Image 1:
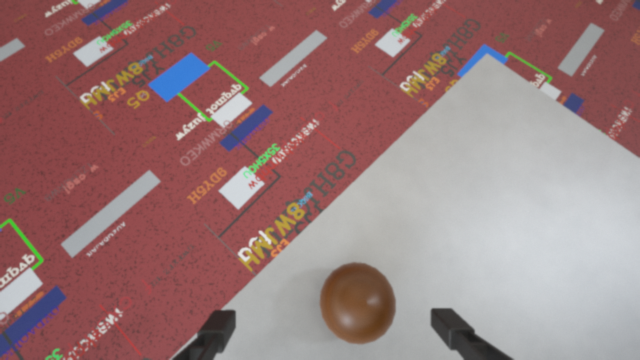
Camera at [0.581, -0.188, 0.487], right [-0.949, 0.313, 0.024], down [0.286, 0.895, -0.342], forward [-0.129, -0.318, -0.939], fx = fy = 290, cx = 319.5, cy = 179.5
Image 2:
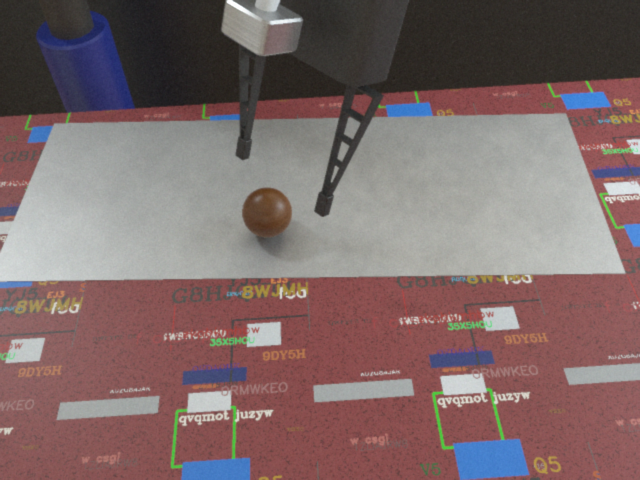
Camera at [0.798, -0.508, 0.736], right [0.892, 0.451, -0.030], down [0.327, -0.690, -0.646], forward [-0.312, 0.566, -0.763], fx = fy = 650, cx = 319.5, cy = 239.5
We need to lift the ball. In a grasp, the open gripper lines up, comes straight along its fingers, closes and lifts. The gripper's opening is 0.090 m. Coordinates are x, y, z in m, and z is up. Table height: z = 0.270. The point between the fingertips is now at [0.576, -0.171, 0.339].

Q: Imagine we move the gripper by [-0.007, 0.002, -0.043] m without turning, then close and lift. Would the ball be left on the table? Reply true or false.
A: false

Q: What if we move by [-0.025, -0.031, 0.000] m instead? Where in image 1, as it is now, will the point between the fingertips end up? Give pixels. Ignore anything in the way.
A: [359, 237]

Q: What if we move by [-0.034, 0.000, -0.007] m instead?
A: [397, 293]

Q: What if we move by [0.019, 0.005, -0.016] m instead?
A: [298, 339]
